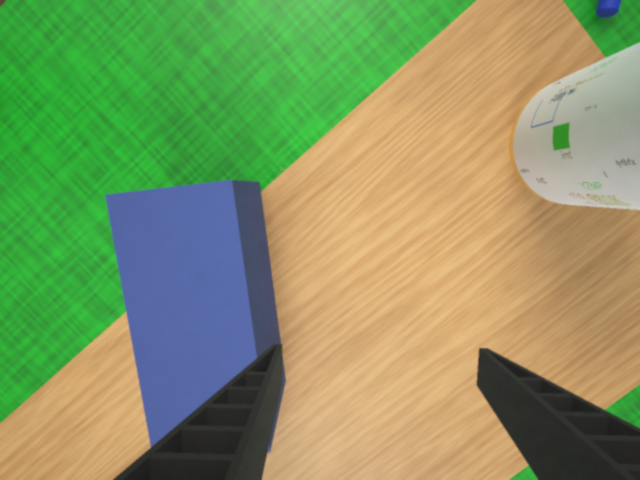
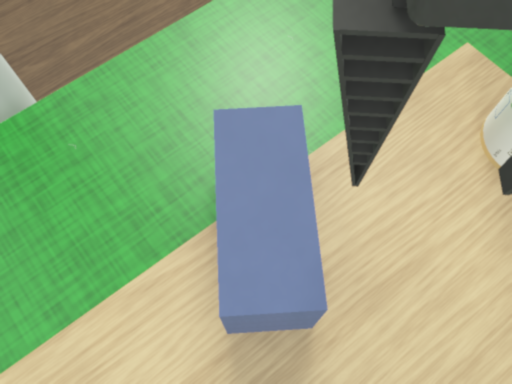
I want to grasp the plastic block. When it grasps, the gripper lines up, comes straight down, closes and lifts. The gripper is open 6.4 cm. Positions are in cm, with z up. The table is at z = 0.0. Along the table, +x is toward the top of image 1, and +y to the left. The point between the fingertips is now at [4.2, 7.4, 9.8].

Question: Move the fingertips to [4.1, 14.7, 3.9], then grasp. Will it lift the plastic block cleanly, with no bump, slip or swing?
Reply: Yes.
